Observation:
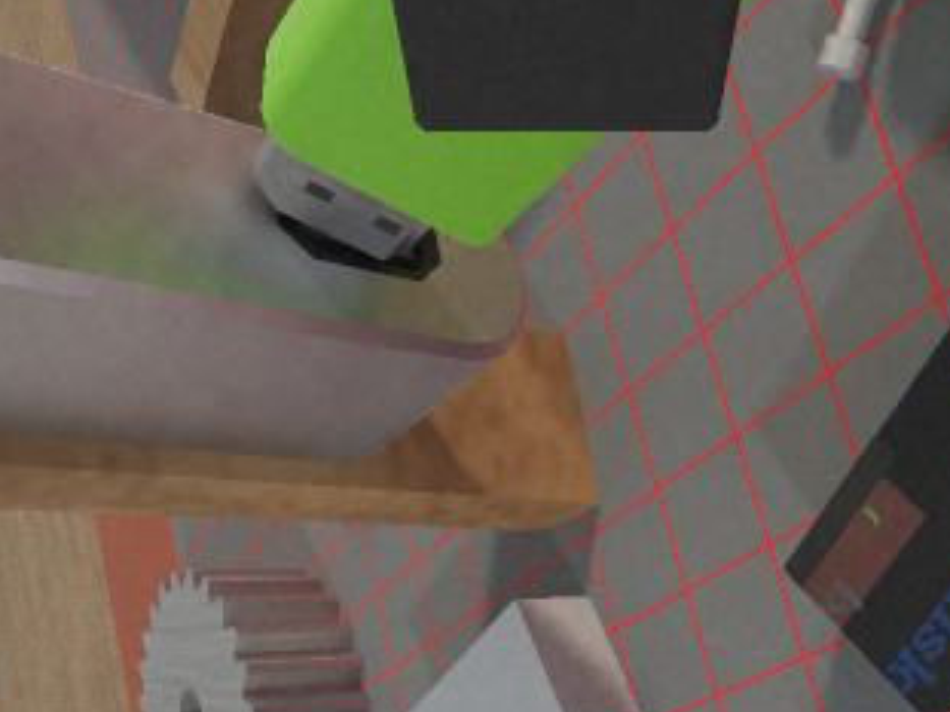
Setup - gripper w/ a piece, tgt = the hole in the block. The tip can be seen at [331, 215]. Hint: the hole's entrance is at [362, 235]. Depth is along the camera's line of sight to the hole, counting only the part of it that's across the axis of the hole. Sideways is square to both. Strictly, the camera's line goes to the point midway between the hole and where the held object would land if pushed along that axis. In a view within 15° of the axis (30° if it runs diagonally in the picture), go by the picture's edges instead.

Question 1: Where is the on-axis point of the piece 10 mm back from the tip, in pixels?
[391, 143]
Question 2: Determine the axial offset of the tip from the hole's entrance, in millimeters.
1.1
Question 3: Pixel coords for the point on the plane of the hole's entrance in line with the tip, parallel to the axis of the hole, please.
[325, 222]
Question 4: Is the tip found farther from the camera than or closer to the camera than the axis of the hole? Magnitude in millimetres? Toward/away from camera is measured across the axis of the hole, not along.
2.0 mm closer
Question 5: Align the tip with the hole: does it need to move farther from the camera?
yes
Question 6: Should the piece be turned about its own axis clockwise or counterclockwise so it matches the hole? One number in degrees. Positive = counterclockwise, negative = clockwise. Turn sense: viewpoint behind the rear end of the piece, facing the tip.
14
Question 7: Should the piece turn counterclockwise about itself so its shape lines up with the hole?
yes
